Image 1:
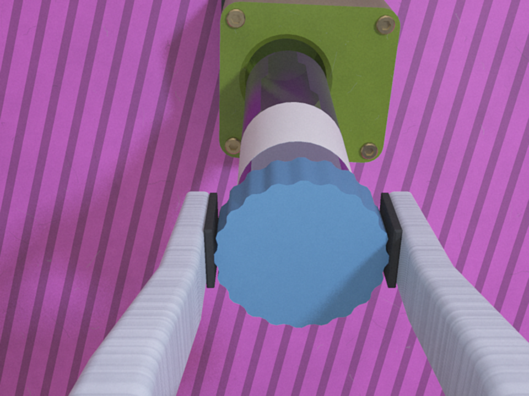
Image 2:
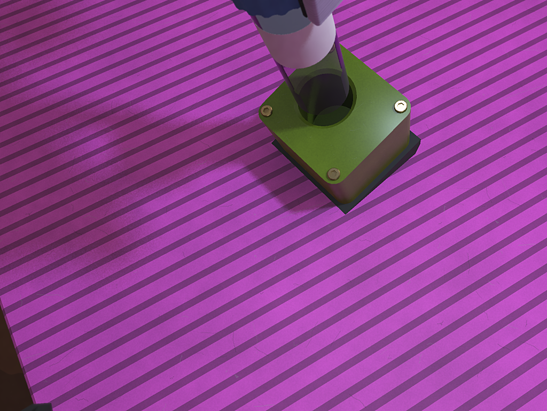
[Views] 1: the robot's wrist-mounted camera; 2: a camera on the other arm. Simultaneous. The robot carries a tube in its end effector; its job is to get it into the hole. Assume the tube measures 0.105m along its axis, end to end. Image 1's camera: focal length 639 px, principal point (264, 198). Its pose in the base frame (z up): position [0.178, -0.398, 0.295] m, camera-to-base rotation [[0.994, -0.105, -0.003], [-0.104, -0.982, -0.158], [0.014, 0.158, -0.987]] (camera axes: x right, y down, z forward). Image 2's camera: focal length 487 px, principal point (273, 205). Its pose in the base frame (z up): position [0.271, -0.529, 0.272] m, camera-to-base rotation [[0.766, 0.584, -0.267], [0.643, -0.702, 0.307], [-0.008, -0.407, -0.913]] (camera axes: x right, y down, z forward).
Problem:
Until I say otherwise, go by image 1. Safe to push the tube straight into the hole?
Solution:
Yes. It's lined up and straight, so slide it straight in.
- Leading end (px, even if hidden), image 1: (286, 90)
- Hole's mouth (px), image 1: (285, 80)
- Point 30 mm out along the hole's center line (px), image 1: (288, 109)
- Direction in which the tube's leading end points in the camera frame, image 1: [0.00, -0.47, 0.88]
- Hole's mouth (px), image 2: (324, 98)
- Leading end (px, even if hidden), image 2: (321, 89)
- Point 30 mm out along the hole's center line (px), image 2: (314, 72)
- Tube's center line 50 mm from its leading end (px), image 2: (301, 38)
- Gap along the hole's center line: 11 mm
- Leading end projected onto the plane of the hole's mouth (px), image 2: (324, 97)
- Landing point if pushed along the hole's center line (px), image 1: (285, 80)
